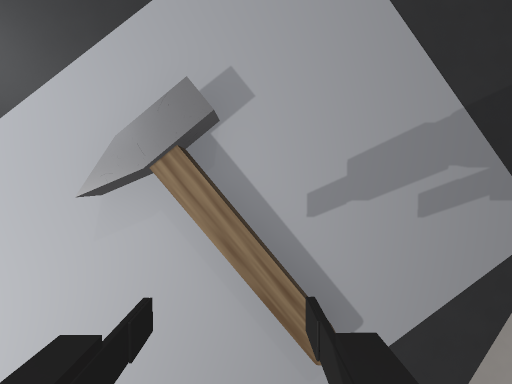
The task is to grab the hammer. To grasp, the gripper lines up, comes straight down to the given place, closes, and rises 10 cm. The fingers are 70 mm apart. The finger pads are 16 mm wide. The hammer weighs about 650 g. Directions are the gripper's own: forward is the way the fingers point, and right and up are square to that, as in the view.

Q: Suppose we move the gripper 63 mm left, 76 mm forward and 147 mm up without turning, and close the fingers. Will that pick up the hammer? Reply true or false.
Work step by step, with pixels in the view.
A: Open fingertips: [109, 66] and [202, 67]
Their height above the table: 11 mm
Way in: clear.
Between the pads: nothing. They close 7 mm to the side of it.
Answer: false

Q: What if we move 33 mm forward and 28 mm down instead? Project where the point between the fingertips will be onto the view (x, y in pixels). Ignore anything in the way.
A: [234, 327]

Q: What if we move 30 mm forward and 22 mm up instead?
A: [234, 247]

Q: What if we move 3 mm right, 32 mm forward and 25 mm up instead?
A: [239, 242]

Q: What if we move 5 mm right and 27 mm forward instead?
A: [242, 287]

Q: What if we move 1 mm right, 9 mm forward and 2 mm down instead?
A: [233, 307]

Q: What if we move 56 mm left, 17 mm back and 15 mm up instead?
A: [77, 302]

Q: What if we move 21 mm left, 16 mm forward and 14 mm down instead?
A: [193, 322]
